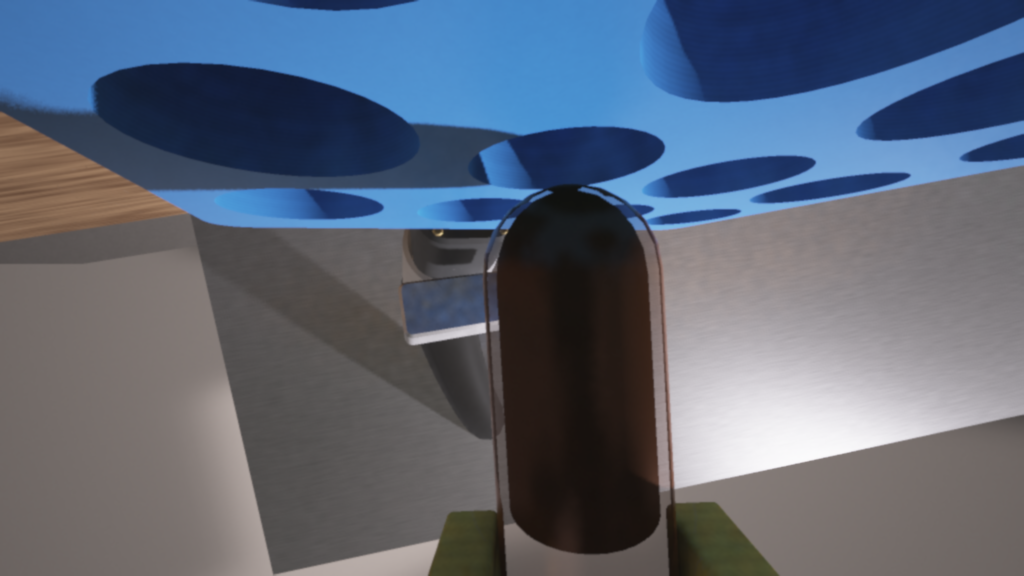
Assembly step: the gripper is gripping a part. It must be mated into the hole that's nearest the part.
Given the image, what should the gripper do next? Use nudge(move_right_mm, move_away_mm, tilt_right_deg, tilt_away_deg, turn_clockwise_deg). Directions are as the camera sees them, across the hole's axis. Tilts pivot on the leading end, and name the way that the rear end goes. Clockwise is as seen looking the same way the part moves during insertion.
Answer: nudge(-0.1, 0.2, 0, 0, 0)

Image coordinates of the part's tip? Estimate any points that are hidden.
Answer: (564, 188)

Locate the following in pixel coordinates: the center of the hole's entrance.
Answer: (562, 165)

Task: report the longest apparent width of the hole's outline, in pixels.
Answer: 198 px

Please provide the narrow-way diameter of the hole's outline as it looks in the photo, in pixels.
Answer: 59 px

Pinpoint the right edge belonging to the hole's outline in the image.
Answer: (662, 155)

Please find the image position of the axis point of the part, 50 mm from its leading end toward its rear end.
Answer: (581, 487)

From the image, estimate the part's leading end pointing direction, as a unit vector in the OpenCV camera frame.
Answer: [-0.06, -1.00, -0.02]

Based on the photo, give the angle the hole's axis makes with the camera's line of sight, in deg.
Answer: 73.6°

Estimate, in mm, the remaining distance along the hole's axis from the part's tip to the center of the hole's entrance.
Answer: 3.8 mm

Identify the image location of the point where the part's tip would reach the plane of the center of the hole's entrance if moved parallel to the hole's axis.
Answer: (563, 165)

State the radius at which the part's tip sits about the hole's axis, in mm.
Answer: 0.2 mm
